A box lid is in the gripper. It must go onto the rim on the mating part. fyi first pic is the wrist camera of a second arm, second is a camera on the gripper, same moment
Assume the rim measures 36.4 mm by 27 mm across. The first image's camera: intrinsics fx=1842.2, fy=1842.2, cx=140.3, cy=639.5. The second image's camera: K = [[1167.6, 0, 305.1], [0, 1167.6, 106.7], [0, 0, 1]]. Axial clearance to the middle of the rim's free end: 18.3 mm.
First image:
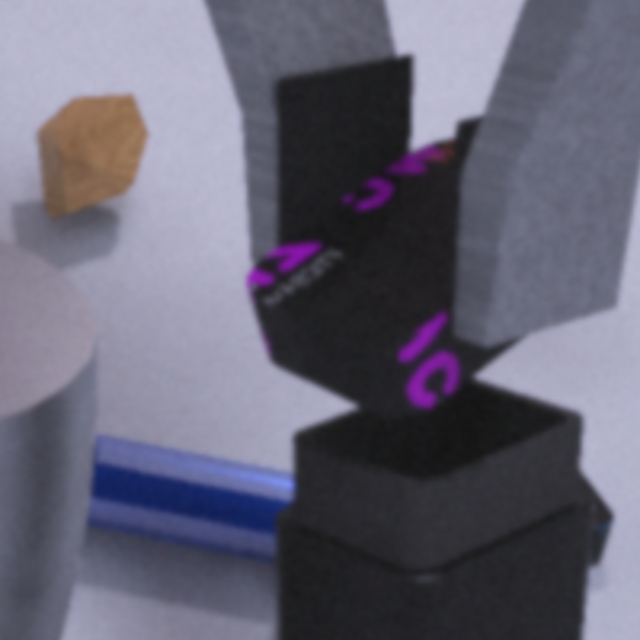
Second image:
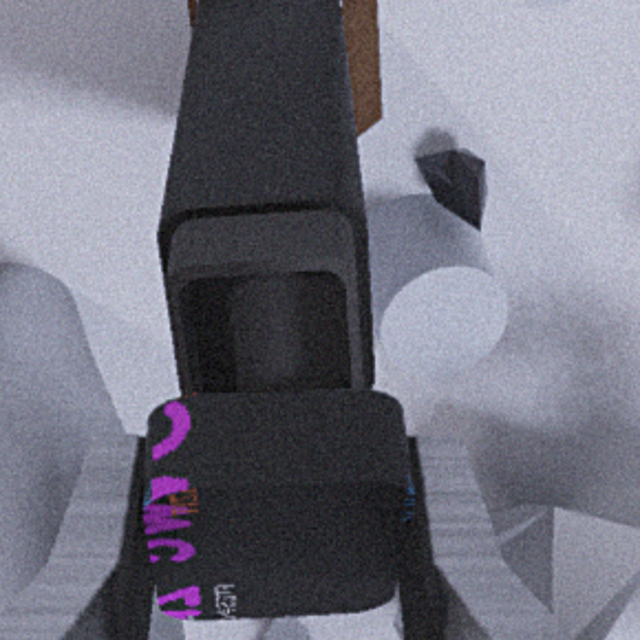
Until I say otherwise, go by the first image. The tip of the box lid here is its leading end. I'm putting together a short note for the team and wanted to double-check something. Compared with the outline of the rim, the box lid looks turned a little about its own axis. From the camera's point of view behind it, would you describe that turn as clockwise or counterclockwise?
Clockwise
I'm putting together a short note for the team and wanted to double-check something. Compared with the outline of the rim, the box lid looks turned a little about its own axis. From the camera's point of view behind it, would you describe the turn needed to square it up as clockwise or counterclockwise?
Counterclockwise
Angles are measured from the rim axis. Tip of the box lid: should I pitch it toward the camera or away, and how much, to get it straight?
Toward, 16°
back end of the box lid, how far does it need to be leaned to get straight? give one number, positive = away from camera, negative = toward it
+16°
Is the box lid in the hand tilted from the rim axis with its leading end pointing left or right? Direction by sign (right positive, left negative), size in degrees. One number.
12
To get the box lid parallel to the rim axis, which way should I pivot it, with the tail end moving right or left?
Right
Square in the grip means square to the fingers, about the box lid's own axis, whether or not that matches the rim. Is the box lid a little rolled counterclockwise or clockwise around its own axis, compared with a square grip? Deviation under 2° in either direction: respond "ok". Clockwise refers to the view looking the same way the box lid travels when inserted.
ok
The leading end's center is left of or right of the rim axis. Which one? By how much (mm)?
Left, 1.2 mm
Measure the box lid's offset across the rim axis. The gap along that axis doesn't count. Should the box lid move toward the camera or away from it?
away
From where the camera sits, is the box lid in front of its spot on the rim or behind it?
in front
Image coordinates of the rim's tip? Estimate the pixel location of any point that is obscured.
(438, 427)
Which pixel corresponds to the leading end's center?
(434, 308)
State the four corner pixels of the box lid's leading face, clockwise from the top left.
(249, 355), (459, 201), (627, 260), (406, 431)
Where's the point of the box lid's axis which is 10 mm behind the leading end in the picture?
(420, 247)
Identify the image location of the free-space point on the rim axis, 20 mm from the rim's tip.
(443, 291)
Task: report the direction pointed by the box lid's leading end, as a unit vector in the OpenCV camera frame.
[0.29, 0.70, 0.65]
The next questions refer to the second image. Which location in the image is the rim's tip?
(269, 364)
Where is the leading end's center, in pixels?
(274, 468)
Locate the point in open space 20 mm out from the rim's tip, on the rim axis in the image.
(267, 463)
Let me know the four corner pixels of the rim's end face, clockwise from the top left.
(161, 267), (355, 254), (367, 452), (191, 463)
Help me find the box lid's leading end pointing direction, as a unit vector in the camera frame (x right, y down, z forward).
[-0.06, -0.73, 0.68]
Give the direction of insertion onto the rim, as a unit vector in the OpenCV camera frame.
[-0.02, -0.45, 0.89]
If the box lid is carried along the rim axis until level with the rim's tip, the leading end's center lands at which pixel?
(275, 377)
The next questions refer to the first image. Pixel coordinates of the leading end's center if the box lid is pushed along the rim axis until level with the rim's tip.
(430, 433)
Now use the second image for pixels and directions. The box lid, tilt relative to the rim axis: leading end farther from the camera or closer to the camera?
Closer
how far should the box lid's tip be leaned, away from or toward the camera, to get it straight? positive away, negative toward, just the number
+20°
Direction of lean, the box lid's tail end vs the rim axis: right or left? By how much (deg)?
Right, 3°
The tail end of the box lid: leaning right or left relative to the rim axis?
Right
